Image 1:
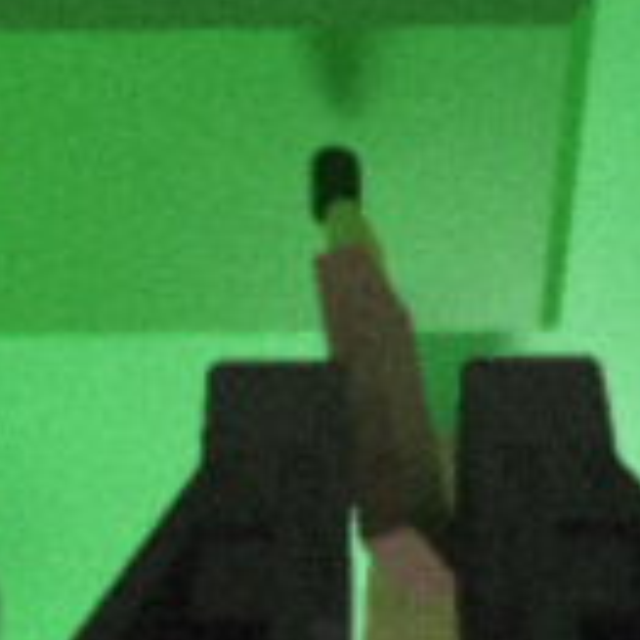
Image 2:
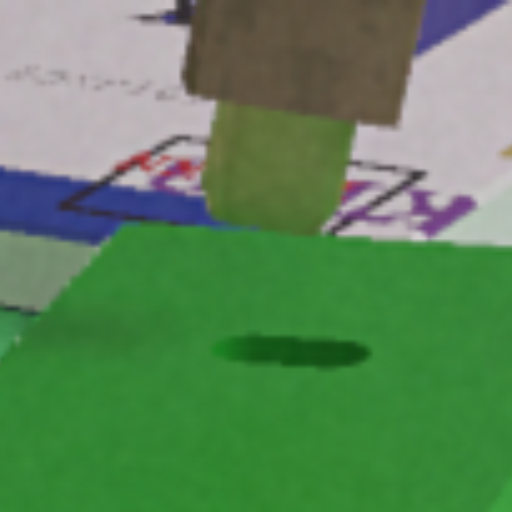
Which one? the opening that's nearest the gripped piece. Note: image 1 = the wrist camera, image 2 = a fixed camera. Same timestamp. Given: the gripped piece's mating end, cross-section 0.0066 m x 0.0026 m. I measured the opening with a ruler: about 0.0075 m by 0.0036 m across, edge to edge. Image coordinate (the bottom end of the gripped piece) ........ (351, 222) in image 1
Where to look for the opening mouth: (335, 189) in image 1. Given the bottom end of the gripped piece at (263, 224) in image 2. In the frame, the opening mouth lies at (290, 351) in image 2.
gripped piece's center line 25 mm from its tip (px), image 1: (408, 537)
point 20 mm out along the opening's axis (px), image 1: (337, 383)
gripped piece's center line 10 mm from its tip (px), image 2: (308, 8)
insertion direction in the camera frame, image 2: [0.05, 0.86, 0.50]
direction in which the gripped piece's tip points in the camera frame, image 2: [-0.18, 0.88, 0.44]
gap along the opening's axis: 6 mm
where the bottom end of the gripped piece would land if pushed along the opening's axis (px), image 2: (267, 341)
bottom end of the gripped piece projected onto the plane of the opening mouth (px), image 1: (350, 172)
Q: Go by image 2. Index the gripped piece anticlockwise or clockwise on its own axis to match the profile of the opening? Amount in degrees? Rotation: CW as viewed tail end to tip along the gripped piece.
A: clockwise, 23.1°
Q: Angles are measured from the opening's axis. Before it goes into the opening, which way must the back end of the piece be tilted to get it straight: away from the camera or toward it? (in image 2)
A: The back end must be tilted 3.9° toward the camera.
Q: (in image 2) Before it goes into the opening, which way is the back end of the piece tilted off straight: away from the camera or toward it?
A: The back end is tilted 3.9° away from the camera.
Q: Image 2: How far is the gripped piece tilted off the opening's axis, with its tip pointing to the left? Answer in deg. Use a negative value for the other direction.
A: 13.2
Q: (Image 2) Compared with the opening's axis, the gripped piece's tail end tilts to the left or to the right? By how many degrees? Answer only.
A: right, 13.2°
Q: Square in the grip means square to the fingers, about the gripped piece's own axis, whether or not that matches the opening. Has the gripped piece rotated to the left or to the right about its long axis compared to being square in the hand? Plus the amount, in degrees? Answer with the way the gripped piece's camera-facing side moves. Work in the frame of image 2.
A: right, 22.4°
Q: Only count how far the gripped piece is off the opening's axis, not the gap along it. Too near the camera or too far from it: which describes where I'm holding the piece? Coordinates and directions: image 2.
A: Too far from it.
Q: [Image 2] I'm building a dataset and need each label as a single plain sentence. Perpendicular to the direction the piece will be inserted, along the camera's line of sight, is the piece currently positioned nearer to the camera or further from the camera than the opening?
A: It is positioned further from the camera.
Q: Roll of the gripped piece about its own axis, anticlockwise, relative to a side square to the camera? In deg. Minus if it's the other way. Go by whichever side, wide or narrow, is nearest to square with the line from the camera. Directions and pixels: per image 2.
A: 10.5
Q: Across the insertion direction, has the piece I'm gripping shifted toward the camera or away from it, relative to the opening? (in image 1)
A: It has shifted toward the camera.
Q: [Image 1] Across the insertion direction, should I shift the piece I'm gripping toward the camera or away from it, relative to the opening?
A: I should shift it away from the camera.
